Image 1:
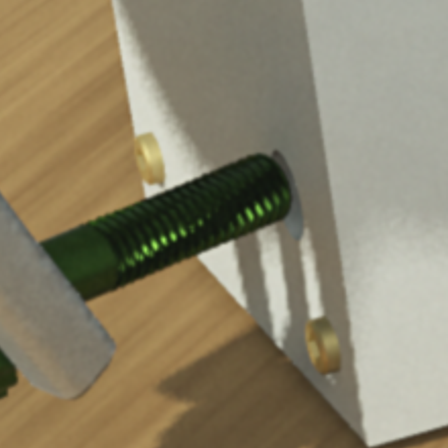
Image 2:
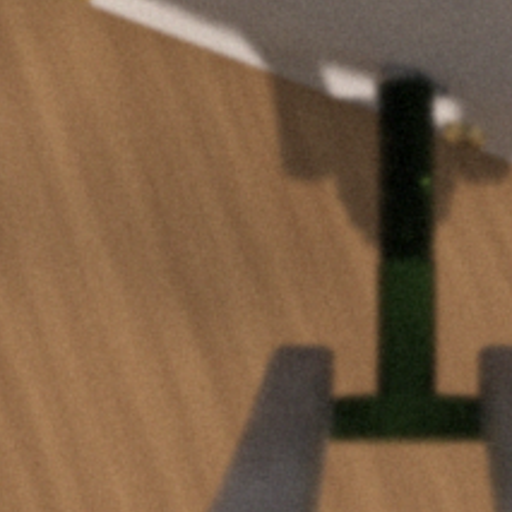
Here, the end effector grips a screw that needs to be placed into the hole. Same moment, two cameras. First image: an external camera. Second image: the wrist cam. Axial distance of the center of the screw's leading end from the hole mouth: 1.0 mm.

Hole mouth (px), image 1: [286, 195]
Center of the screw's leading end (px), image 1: [270, 186]
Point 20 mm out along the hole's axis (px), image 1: [3, 270]
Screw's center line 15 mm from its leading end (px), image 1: [95, 258]
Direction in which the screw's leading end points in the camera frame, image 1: [0.72, -0.35, 0.60]
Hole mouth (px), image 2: [414, 79]
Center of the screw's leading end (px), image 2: [406, 86]
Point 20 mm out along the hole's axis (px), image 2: [324, 301]
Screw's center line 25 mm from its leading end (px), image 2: [406, 390]
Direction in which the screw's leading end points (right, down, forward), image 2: [0.00, -0.97, 0.24]
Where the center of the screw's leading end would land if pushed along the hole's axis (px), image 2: [410, 75]
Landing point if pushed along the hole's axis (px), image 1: [283, 182]

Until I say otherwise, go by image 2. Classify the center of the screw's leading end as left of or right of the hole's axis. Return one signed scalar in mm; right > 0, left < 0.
-0.4

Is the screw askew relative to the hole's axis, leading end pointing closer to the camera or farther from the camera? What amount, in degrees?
Farther, 5 degrees

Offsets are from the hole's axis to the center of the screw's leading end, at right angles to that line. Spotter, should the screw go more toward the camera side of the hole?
No

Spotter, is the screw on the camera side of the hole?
Yes

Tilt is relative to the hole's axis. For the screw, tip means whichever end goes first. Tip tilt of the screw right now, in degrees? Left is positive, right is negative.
+21°
